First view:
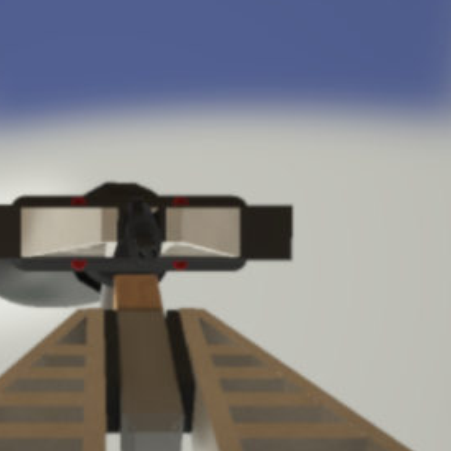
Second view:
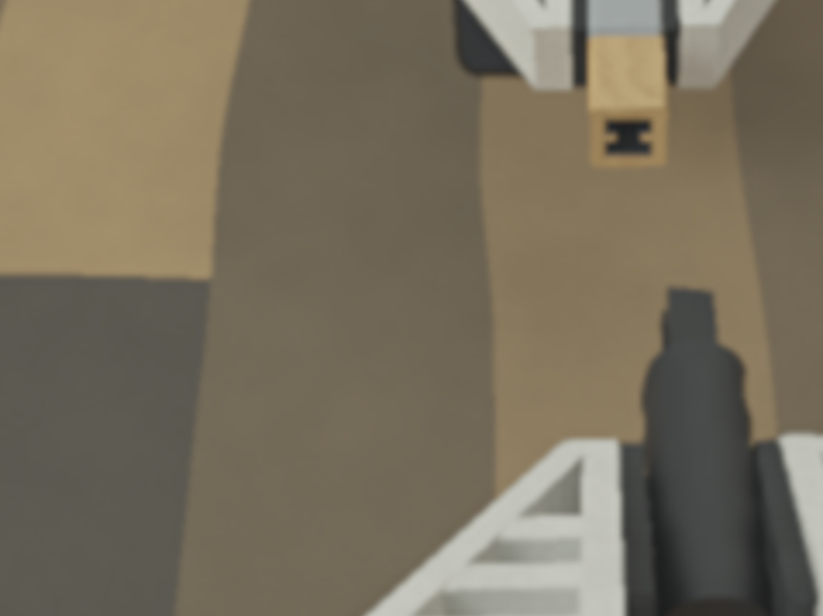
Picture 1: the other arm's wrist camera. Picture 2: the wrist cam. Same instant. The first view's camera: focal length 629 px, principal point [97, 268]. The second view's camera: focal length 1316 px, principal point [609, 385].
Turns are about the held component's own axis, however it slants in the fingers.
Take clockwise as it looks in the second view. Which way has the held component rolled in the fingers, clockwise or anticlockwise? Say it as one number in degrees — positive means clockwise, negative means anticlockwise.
9
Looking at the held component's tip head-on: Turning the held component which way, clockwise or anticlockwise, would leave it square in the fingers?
clockwise
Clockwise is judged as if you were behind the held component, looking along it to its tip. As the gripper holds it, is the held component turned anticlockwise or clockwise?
clockwise
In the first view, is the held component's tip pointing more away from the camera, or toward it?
toward
